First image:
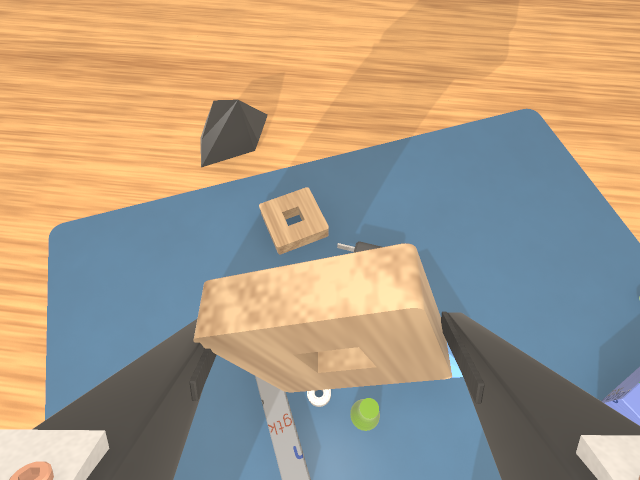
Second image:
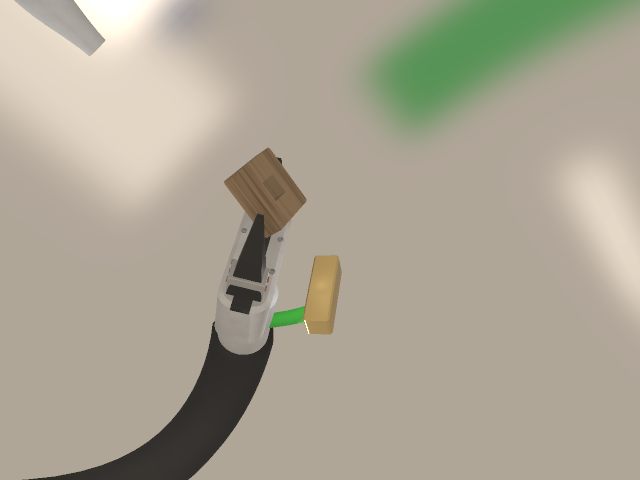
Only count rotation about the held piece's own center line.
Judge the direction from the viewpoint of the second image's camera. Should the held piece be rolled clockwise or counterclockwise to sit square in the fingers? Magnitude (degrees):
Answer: 20.3° counterclockwise
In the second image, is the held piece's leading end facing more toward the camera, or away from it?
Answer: toward
